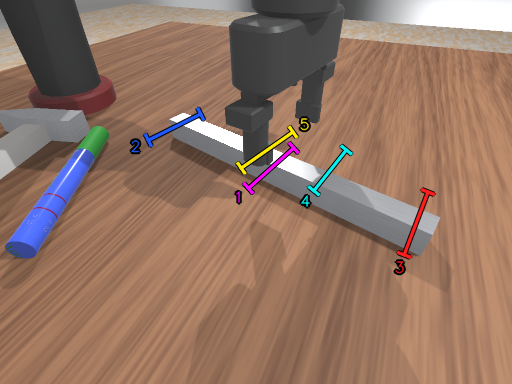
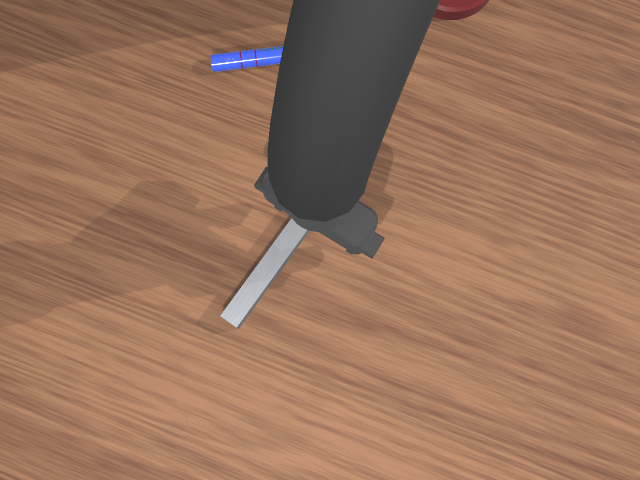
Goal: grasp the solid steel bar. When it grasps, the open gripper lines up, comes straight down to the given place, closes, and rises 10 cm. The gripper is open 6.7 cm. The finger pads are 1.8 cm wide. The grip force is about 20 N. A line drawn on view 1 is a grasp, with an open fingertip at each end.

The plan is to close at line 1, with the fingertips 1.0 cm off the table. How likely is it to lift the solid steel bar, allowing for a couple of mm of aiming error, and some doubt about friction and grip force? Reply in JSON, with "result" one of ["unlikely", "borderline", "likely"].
{"result": "likely"}

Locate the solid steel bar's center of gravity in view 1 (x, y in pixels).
(273, 167)
